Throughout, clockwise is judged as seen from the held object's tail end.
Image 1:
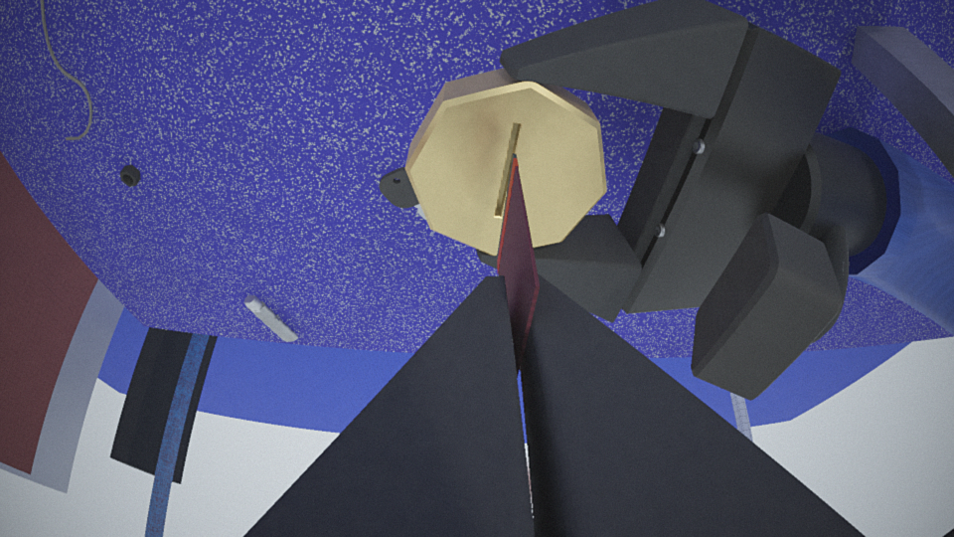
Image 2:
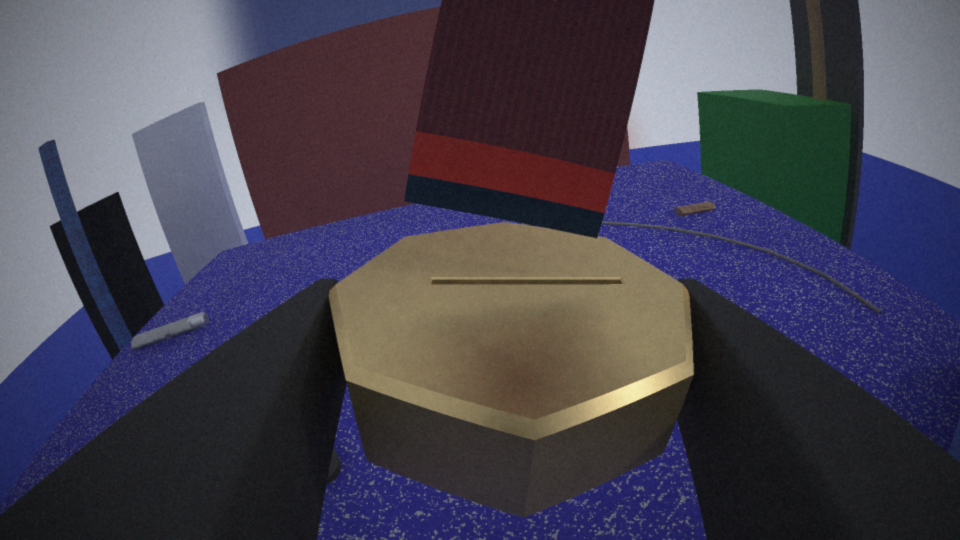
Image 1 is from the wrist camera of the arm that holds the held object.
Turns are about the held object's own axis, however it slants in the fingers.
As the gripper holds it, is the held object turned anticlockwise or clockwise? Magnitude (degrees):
Clockwise, 8.1°

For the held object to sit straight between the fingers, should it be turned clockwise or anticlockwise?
Anticlockwise
